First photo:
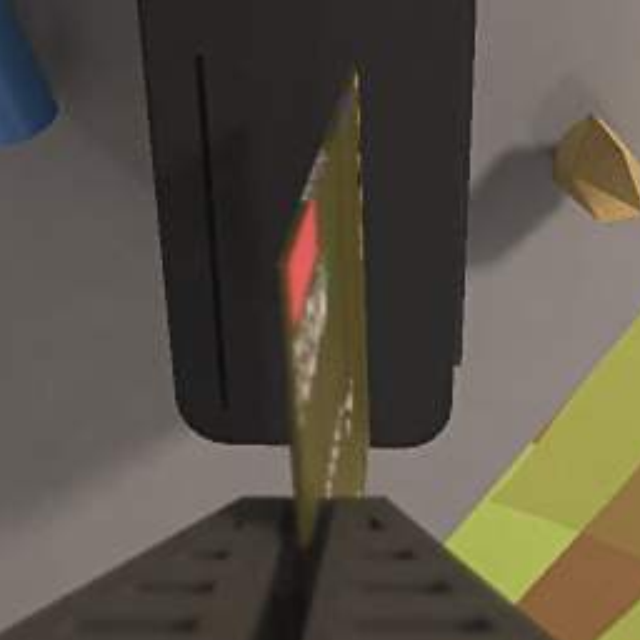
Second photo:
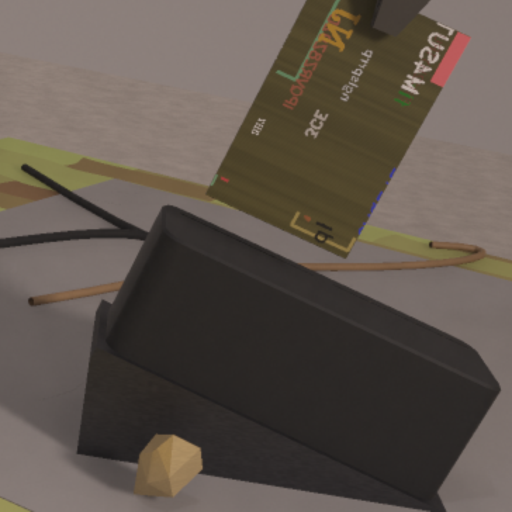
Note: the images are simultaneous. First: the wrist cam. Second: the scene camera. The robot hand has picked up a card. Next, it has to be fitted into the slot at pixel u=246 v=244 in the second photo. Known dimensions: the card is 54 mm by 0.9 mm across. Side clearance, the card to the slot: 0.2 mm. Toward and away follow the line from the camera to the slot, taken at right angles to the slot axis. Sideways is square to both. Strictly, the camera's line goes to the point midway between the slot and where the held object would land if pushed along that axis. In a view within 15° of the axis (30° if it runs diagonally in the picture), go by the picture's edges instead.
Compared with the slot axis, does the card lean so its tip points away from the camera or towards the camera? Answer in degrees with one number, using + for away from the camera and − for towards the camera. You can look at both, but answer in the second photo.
0
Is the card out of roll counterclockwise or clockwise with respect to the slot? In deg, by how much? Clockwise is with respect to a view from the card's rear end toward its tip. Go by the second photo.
2 deg counterclockwise
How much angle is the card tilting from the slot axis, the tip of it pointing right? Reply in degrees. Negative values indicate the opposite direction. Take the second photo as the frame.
0
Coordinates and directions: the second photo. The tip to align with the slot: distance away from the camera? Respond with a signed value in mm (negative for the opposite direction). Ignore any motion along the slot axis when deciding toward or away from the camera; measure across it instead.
23
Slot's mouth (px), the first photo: (212, 246)
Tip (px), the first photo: (361, 272)
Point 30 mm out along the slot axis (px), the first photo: (177, 311)
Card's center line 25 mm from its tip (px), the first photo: (350, 332)
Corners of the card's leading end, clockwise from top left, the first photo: (351, 79), (358, 79), (369, 436), (363, 436)
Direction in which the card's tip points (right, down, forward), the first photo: [0.00, -0.54, 0.84]
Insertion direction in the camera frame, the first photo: [0.00, -0.54, 0.84]
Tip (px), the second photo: (275, 226)
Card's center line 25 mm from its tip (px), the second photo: (309, 164)
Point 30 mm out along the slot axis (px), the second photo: (284, 173)
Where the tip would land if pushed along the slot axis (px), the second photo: (254, 264)
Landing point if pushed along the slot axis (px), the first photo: (366, 241)
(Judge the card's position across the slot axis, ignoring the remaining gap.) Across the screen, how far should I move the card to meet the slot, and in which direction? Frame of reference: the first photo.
22 mm to the left
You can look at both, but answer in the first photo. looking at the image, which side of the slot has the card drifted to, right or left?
right
